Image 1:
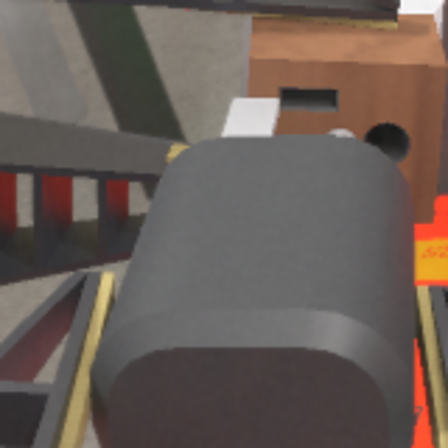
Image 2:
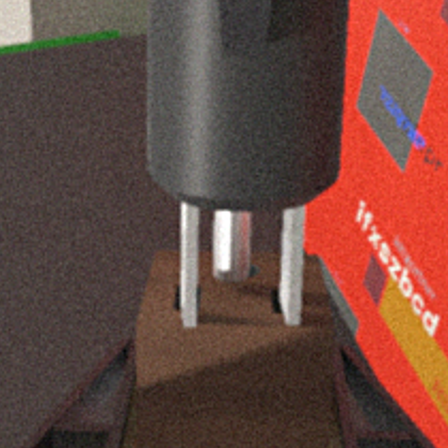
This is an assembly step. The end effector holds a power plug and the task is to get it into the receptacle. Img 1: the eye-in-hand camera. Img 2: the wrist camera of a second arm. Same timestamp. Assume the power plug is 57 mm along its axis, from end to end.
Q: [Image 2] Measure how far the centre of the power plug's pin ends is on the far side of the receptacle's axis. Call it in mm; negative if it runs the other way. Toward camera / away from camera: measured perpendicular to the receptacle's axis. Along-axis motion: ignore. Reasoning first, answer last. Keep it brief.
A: Image 2: tip at (235, 297), receptacle at (236, 285)
Image 1: tip at (297, 143), receptacle at (343, 143)
Let g be the gap along the axis, d the offset away from image 2's camera, and s the offset to the right in image 2
s ≈ -0.1 mm
In image 2 it looks -1.5 mm out along the axis: 0.93 g + 0.36 d = -1.5
In image 1 it looks -6.3 mm across the axis (right is positive): 0.99 d - 0.12 s = -6.3
Solving: g = 0.9 mm, d = -6.4 mm
So: -6.4
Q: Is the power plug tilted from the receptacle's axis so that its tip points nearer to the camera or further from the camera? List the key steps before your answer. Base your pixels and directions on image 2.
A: If it were straight, the power plug would be seen about 68° from end-on
It's seen about 63° from end-on
Its back end leans 68 - 63 = 5° nearer to the camera, so its tip points further from the camera
So: Further
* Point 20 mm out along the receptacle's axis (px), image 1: (349, 220)
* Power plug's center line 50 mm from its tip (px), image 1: (256, 379)
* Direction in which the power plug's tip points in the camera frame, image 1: [0.10, -0.31, 0.95]
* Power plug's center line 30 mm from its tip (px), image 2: (241, 72)
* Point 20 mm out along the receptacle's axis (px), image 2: (239, 142)
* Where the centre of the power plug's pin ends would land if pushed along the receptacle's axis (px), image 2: (235, 303)
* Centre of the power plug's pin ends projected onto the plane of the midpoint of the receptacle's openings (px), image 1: (297, 140)
